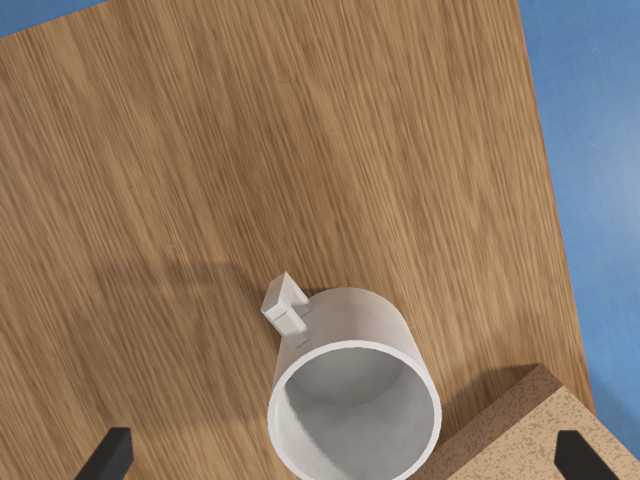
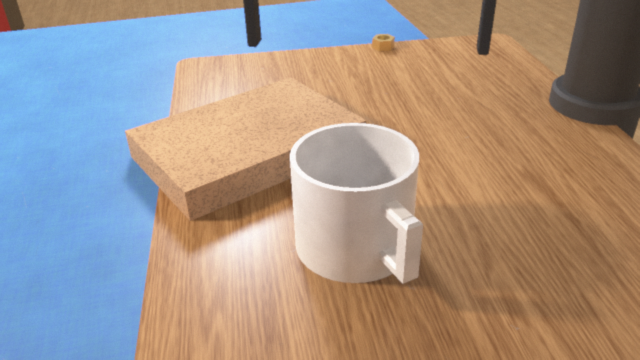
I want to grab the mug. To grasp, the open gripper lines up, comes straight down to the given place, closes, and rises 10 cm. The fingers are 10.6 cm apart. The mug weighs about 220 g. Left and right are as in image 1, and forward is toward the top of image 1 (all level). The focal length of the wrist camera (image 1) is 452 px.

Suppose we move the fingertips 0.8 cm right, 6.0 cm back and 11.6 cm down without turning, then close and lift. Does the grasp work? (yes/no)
yes

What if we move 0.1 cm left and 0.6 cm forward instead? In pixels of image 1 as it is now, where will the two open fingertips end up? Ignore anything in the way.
(128, 422) and (552, 425)

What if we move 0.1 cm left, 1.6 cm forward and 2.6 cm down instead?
(161, 340) and (514, 342)
